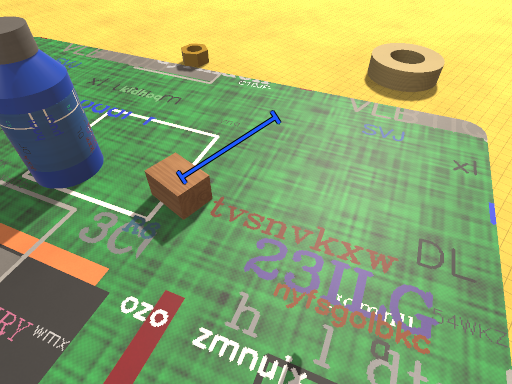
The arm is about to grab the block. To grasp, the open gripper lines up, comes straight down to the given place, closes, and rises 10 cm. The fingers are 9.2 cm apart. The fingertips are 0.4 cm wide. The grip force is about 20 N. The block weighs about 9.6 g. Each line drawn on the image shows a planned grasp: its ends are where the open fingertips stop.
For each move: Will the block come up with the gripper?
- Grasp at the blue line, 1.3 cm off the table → No
